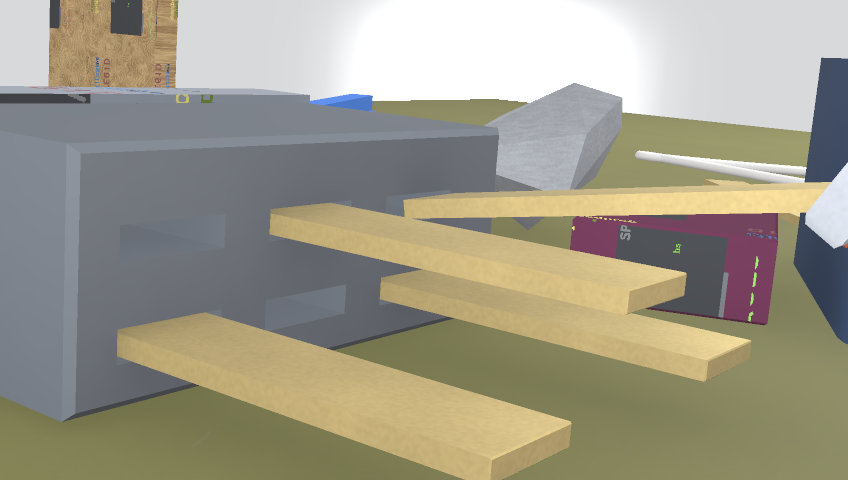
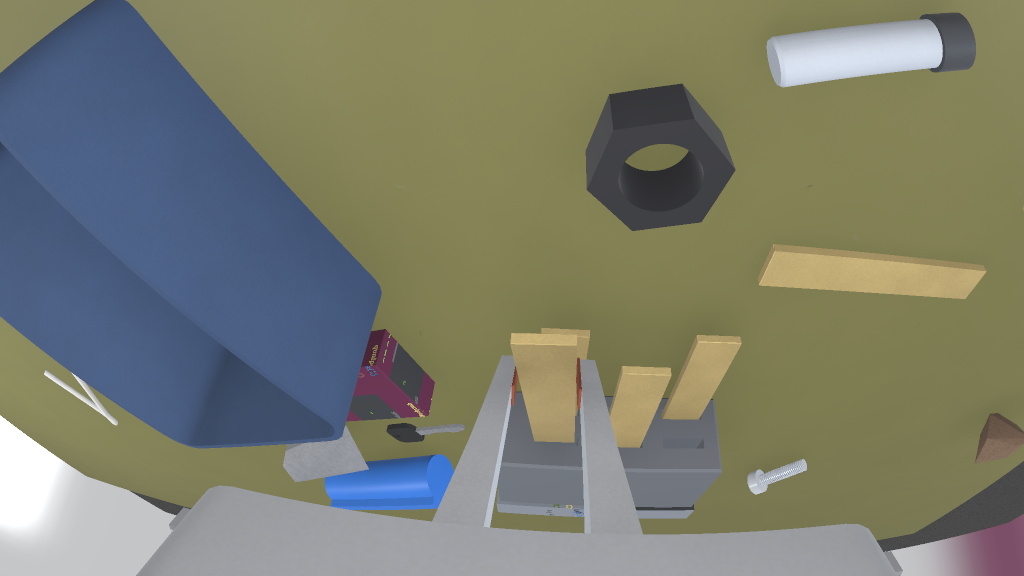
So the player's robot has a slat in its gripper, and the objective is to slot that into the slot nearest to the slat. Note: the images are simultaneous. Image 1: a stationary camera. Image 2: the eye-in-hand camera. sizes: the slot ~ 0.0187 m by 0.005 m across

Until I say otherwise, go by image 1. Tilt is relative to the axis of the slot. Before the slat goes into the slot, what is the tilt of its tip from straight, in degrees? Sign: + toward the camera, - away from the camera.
+2°
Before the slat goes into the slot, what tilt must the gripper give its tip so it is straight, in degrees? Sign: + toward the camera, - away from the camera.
-2°
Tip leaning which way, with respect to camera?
Toward the camera.
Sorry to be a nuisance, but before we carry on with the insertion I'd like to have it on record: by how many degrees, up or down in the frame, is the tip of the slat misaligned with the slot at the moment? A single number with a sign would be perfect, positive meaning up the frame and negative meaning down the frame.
-10°
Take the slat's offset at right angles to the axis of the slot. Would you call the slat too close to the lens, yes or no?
No
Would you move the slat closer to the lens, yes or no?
Yes
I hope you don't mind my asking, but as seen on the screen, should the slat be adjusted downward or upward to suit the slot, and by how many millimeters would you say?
Downward, 0.6 mm
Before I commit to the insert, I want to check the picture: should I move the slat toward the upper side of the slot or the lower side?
Move it toward the lower side in the picture.
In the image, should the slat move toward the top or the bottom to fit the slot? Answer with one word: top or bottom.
bottom
